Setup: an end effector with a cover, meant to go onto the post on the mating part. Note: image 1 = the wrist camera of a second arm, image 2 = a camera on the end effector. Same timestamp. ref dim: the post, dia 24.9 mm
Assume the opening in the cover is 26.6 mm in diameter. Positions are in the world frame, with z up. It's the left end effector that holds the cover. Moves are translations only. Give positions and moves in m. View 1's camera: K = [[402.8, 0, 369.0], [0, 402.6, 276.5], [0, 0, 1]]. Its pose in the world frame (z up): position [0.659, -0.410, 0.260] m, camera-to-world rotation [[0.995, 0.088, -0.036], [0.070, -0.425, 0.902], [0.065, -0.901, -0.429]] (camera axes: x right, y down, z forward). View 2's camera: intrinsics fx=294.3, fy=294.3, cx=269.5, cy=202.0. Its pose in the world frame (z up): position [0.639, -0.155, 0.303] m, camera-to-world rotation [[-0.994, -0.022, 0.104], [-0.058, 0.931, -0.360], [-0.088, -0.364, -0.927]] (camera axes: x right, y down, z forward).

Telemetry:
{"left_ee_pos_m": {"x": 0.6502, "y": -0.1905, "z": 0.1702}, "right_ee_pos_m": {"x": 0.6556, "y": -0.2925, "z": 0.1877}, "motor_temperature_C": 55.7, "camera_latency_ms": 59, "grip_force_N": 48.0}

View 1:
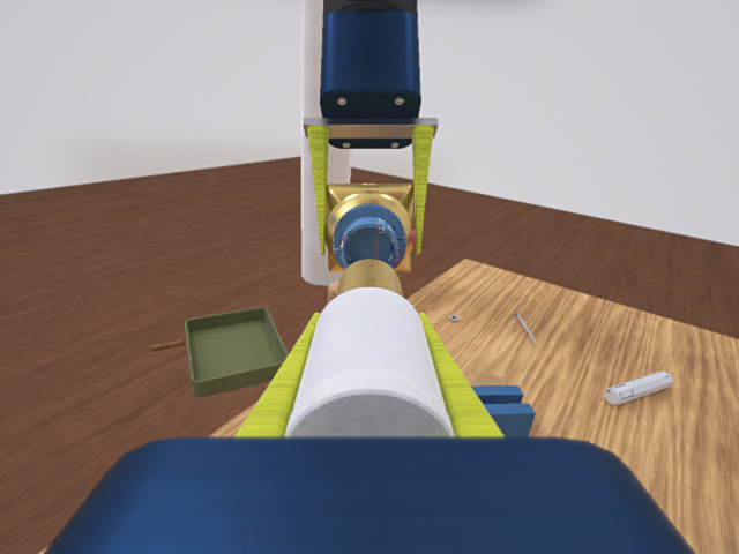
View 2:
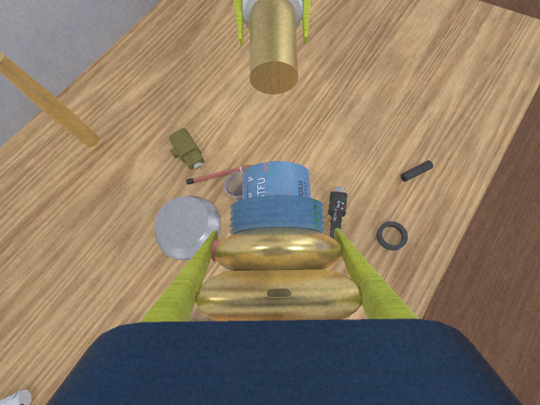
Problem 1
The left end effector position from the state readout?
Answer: {"x": 0.6502, "y": -0.1905, "z": 0.1702}

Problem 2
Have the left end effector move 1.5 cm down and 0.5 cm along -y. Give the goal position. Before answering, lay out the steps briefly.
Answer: Now at {"x": 0.6502, "y": -0.1905, "z": 0.1702}
Move by {"x": 0.0000, "y": -0.0050, "z": -0.0150}
x: 0.6502 + 0.0000 = 0.6502
y: -0.1905 - 0.0050 = -0.1955
z: 0.1702 - 0.0150 = 0.1552
So: {"x": 0.6502, "y": -0.1955, "z": 0.1552}

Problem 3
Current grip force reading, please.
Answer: 48.0 N
